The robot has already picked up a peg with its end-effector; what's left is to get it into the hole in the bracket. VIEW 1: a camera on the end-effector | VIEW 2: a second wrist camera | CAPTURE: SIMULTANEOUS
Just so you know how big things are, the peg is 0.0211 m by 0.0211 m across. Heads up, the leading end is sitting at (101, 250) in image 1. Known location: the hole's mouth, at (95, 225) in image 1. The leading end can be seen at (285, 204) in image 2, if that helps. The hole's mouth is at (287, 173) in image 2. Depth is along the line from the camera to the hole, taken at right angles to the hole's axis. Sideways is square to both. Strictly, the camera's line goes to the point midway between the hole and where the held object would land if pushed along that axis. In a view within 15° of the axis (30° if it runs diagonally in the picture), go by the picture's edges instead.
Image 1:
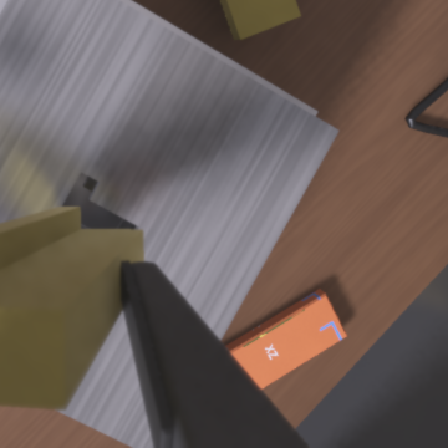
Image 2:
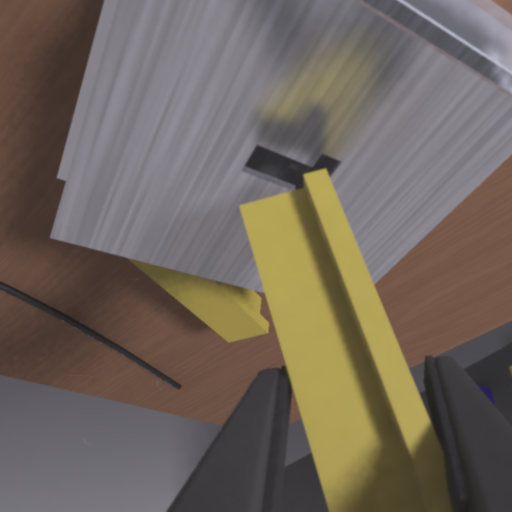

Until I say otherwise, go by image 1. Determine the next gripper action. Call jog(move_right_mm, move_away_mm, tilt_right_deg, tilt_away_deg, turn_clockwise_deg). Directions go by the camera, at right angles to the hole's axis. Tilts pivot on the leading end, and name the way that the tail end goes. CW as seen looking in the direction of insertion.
jog(1.2, -1.7, 12, 18, 31)
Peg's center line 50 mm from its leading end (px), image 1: (47, 293)
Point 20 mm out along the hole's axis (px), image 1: (107, 251)
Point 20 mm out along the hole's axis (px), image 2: (282, 229)
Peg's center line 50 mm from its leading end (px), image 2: (355, 406)
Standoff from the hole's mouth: 13.5 mm
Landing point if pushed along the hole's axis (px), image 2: (288, 167)
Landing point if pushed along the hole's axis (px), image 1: (94, 232)
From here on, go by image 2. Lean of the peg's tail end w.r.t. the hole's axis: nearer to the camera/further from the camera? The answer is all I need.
Further
